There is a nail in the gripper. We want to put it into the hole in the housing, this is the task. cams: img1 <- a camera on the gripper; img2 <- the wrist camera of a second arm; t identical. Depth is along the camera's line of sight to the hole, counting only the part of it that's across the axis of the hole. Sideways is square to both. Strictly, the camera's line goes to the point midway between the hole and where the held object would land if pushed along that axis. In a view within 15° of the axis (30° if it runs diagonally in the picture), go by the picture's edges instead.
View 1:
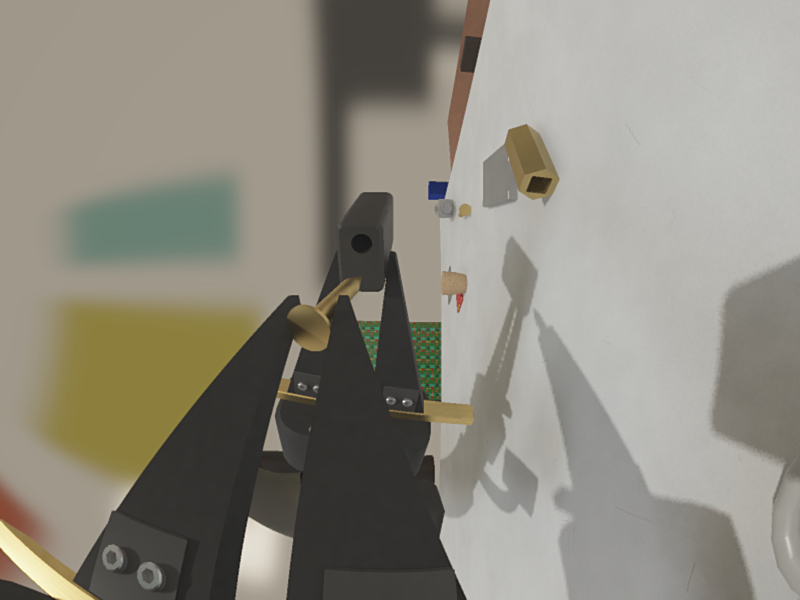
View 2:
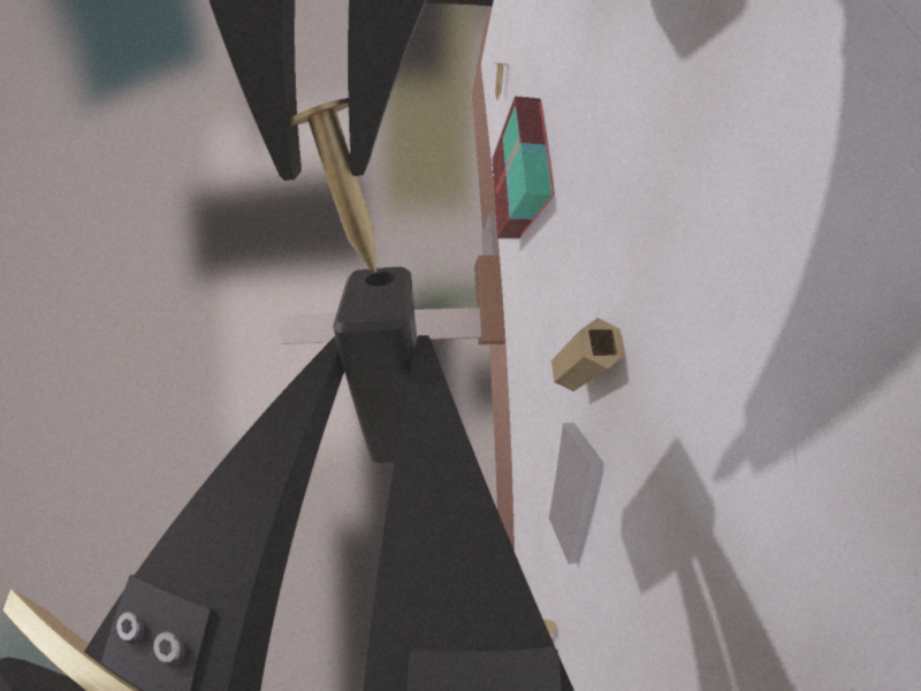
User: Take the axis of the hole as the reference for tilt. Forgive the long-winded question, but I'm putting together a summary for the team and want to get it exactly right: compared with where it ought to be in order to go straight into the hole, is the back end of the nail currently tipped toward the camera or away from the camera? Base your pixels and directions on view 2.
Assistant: Away

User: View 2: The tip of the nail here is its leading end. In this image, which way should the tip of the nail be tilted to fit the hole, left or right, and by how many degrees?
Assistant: Left, 11 degrees

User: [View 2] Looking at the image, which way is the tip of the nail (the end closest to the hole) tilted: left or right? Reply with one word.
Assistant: right

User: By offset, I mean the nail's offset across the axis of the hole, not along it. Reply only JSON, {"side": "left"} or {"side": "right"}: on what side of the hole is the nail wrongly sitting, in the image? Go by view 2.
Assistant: {"side": "left"}

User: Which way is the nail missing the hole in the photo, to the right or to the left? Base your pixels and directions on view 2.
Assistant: It's missing it to the left.

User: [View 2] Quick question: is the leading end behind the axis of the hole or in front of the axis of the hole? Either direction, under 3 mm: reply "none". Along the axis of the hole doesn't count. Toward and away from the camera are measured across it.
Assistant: In front

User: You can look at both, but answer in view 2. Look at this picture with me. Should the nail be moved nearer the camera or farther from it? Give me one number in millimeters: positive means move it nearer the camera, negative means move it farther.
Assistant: -9.1 mm

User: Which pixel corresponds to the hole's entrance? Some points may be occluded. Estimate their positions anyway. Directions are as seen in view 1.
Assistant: (361, 243)

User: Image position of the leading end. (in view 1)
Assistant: (360, 277)

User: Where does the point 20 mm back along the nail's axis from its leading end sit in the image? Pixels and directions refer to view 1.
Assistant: (333, 303)

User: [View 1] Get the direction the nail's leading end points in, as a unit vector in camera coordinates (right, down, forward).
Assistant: [0.26, -0.40, 0.88]

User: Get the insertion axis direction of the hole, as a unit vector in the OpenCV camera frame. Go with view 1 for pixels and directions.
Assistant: [0.05, -0.51, 0.86]

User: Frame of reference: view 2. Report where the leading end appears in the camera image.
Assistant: (374, 272)

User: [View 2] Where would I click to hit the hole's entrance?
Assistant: (380, 278)

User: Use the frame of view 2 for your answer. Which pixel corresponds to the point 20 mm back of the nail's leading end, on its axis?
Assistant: (342, 179)

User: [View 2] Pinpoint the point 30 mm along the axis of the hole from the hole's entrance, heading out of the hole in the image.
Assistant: (366, 149)

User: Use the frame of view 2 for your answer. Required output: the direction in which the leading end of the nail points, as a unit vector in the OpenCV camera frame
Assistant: [0.23, 0.82, 0.53]

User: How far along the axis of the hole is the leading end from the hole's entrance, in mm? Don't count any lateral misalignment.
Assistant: 6.3 mm

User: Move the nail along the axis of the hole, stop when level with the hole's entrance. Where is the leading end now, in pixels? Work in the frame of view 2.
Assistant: (378, 298)

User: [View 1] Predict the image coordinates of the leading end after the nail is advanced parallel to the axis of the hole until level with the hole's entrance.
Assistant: (363, 268)
